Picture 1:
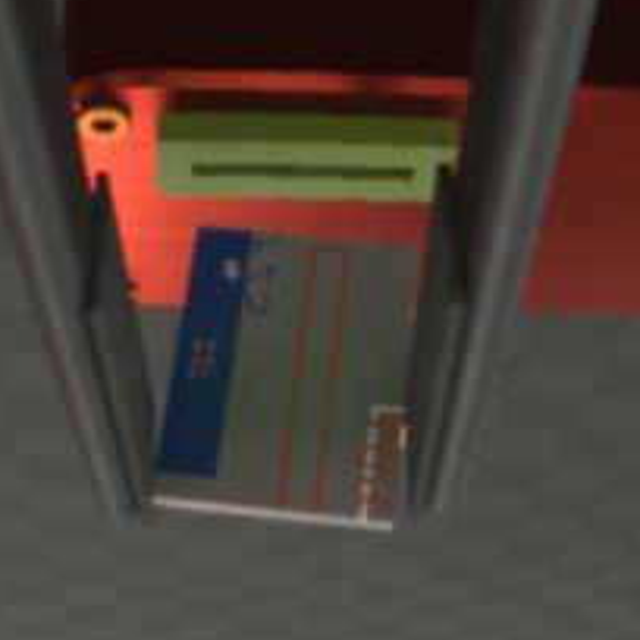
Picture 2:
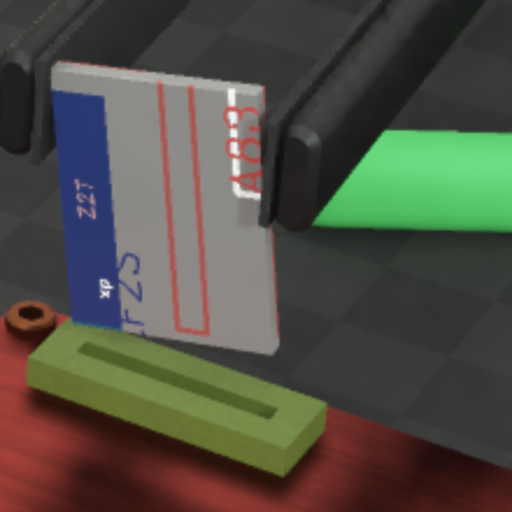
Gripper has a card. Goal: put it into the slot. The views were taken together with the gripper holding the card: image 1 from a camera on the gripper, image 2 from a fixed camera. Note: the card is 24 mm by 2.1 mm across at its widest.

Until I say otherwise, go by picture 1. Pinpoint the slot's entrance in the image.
(303, 171)
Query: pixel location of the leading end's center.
(307, 239)
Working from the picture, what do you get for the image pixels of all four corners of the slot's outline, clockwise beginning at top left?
(191, 163), (416, 167), (413, 180), (191, 176)
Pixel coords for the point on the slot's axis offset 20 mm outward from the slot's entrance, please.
(309, 332)
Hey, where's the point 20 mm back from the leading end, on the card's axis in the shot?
(285, 404)
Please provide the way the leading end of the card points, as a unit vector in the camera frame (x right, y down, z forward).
[0.13, -0.93, 0.36]
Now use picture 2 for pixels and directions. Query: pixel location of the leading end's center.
(174, 335)
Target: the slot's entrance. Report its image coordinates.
(176, 379)
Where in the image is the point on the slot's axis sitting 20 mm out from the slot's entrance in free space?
(188, 229)
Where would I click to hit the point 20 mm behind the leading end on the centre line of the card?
(162, 176)
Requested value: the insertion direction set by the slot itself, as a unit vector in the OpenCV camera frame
[-0.02, 0.85, 0.52]
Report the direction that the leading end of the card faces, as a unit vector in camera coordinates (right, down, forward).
[0.10, 0.88, 0.45]
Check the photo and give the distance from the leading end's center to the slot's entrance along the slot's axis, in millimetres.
7 mm
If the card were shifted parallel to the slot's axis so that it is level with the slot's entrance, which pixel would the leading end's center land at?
(170, 390)
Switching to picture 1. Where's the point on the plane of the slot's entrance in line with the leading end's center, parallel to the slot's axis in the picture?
(305, 182)
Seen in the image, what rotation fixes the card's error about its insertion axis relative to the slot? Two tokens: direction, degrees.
clockwise 4
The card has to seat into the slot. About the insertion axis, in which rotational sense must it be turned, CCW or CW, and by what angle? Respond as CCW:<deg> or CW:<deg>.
CW:4
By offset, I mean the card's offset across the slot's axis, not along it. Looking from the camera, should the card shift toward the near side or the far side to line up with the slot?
Near side
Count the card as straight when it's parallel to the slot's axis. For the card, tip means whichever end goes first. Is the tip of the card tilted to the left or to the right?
The tip is tilted to the right.
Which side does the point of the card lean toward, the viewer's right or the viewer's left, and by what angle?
The viewer's right, 8°
